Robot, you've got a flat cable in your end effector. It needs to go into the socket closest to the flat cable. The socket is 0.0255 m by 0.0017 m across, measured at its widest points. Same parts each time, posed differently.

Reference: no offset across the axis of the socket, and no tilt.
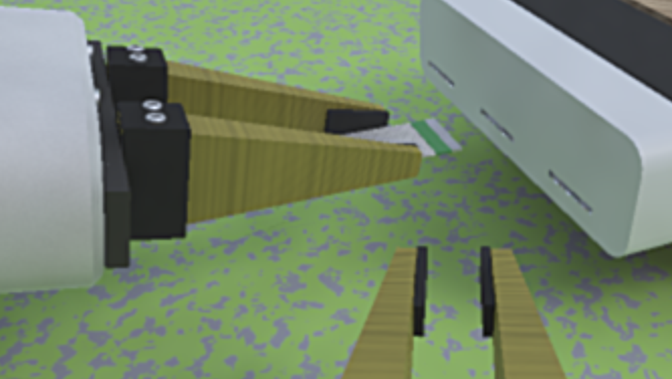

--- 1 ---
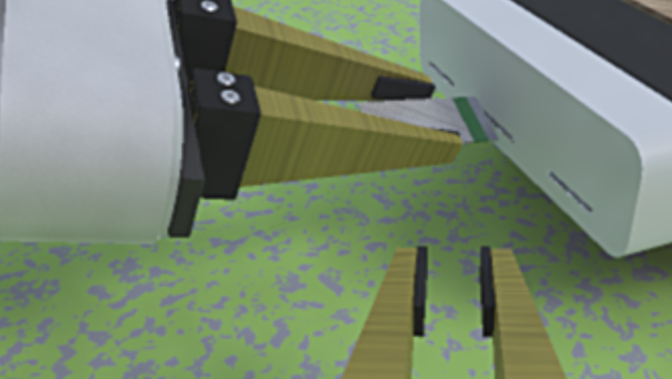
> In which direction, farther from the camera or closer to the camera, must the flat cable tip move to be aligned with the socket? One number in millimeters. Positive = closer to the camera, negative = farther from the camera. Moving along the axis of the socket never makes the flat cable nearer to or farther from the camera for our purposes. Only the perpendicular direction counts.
5.0
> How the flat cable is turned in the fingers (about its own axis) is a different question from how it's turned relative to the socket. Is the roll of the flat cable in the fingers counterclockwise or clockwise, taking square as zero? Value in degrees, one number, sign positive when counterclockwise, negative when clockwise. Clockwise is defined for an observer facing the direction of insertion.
0
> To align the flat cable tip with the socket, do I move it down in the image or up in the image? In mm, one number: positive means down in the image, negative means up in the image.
3.0

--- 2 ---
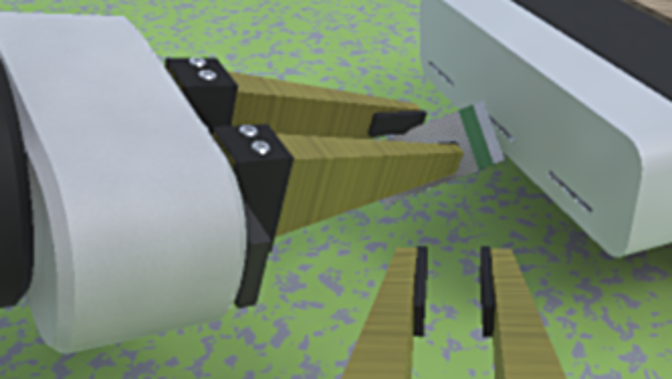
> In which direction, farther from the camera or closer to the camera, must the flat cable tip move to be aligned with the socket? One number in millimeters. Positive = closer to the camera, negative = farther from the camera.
-5.0
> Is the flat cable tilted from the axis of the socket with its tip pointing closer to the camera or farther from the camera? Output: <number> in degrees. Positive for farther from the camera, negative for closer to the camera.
-28
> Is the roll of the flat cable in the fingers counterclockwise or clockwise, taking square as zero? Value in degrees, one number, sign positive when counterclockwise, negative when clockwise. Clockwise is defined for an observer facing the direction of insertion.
-15
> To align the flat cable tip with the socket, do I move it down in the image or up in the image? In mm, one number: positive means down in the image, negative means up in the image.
-1.8

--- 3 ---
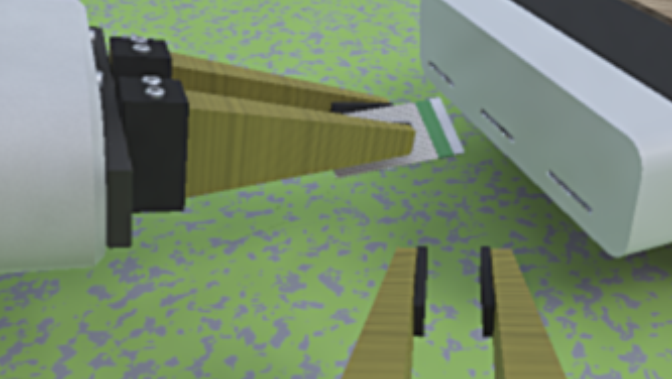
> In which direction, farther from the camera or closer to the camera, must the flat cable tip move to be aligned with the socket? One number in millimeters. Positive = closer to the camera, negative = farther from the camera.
-1.7
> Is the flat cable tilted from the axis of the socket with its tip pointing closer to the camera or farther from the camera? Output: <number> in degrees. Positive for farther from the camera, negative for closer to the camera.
0
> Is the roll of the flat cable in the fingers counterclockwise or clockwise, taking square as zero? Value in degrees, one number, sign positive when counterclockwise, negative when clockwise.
-27
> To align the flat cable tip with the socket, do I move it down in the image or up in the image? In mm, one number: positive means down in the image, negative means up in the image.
2.8

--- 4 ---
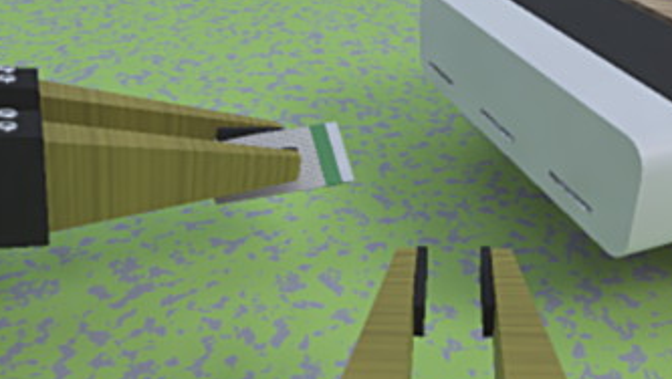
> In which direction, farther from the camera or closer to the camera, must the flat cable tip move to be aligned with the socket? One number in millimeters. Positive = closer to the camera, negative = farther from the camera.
6.5
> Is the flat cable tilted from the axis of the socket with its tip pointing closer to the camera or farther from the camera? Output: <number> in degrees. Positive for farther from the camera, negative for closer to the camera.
-2
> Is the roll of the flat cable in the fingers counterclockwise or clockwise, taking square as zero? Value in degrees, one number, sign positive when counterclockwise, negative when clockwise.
-29
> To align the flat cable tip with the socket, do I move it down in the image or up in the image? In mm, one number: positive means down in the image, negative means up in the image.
0.7
